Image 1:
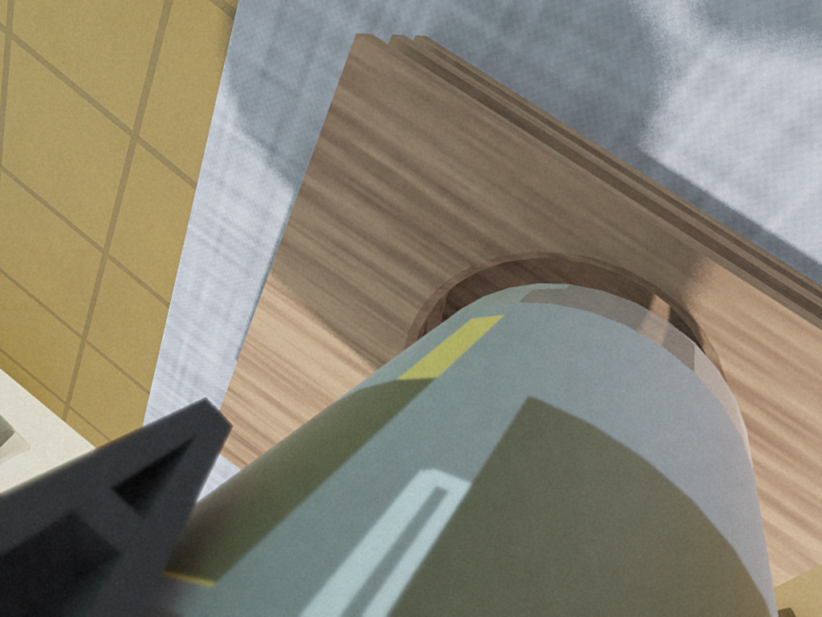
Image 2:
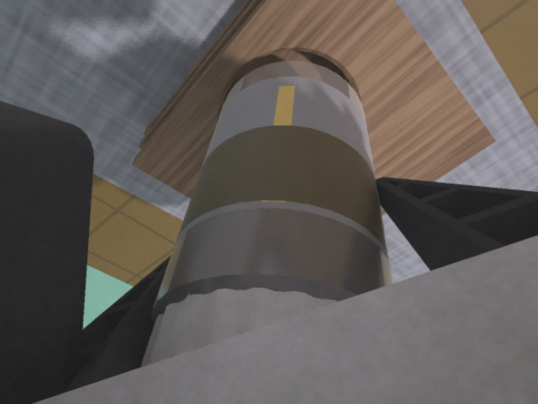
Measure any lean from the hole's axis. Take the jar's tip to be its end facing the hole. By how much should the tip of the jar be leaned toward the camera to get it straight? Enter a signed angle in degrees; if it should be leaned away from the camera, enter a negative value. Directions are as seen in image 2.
-2°

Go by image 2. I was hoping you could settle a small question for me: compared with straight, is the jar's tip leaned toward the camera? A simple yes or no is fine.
Yes

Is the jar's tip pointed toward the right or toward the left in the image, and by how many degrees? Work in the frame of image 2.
Toward the right, 10°

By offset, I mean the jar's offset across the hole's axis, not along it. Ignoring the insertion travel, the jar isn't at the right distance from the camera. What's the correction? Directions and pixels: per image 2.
Move it farther from the camera.
